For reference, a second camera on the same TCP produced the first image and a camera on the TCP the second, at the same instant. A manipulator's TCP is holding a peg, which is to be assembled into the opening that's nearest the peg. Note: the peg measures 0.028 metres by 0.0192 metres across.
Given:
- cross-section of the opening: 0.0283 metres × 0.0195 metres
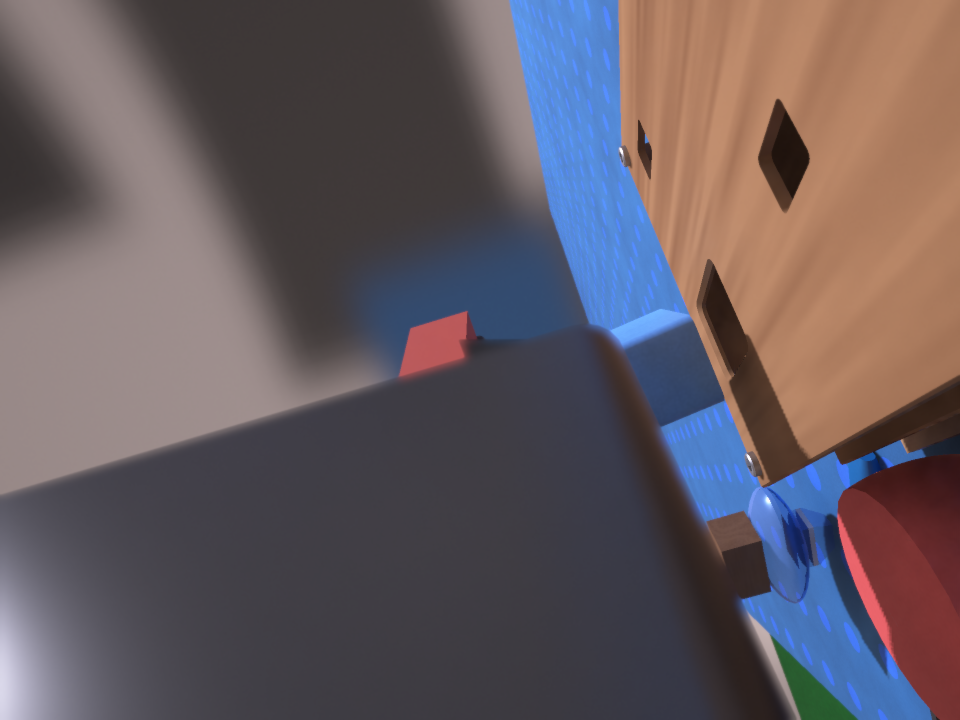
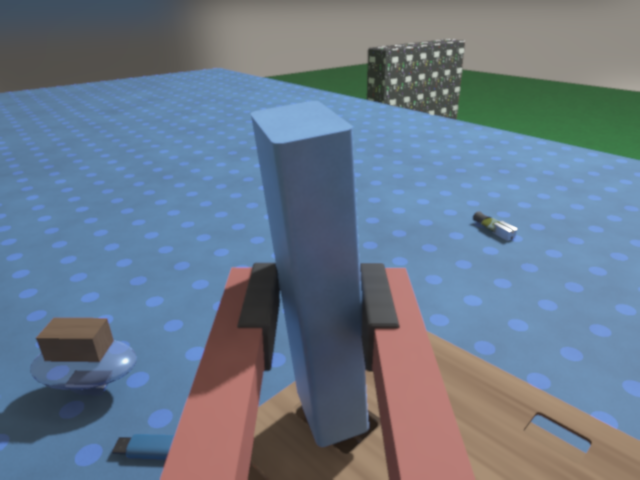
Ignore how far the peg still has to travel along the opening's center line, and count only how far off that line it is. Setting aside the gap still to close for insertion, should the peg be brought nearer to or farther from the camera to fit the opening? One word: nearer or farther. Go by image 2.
farther
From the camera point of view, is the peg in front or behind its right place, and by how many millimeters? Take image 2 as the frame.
In front, 4.0 mm
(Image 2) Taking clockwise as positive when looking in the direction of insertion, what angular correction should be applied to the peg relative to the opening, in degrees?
-26°
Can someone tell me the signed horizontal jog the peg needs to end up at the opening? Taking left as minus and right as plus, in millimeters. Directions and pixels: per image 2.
+1.9 mm
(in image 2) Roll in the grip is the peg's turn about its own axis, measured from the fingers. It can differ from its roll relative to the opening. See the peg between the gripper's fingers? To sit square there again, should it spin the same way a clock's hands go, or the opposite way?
It should spin the same way as a clock's hands, by 19°.
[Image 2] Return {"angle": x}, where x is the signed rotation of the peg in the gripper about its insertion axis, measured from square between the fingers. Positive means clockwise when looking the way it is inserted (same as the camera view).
{"angle": -19}
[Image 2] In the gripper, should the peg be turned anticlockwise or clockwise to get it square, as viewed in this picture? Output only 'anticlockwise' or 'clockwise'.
clockwise
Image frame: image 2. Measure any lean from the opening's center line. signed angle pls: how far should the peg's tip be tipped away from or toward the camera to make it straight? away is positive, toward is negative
-4°
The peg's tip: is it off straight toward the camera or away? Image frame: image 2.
Away, by 4°.
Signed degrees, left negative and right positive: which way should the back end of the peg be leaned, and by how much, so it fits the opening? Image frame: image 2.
+4°
